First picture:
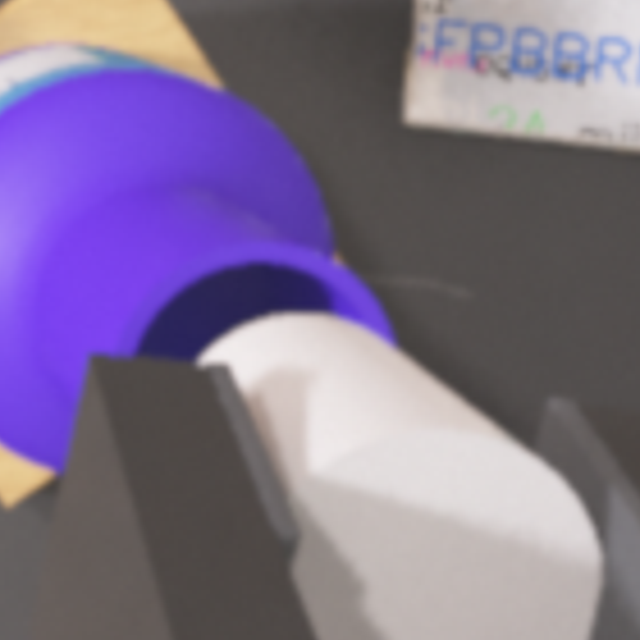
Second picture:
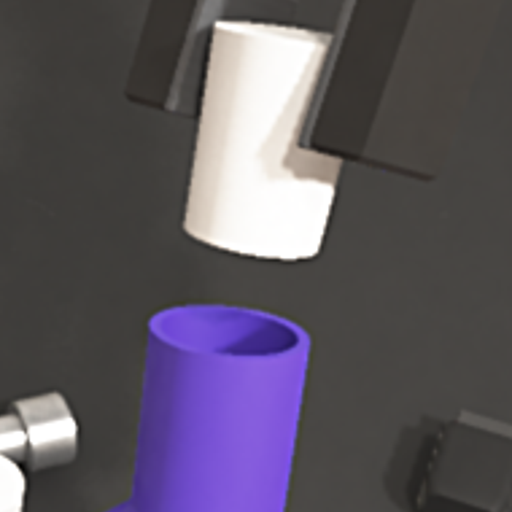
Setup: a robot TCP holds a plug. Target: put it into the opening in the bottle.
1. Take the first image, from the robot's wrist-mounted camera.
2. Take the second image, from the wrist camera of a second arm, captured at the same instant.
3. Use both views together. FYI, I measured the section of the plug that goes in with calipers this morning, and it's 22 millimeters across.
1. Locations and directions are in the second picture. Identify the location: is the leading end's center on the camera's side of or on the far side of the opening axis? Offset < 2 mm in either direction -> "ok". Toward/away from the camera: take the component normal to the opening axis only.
ok
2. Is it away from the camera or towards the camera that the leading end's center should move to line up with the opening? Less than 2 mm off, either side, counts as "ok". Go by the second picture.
ok
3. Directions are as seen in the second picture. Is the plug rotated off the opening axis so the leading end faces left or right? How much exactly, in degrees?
4.4 deg left
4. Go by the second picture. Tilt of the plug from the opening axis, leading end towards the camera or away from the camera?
Towards
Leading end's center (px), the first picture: [296, 439]
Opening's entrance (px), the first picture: [253, 385]
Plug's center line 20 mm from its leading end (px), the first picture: [370, 533]
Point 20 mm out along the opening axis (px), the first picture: [330, 449]
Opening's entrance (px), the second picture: [228, 331]
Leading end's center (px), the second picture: [250, 236]
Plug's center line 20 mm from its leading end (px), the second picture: [277, 110]
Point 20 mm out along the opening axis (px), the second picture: [244, 212]
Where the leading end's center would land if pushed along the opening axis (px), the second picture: [237, 333]
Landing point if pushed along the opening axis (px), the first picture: [236, 388]
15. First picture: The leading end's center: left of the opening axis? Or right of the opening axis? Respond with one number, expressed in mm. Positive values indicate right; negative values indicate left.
-1
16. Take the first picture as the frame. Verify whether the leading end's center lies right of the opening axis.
No
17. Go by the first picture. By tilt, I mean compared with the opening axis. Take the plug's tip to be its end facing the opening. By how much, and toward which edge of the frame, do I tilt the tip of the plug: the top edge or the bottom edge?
3.4° toward the bottom edge
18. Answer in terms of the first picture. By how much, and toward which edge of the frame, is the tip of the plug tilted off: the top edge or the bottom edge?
3.4° toward the top edge
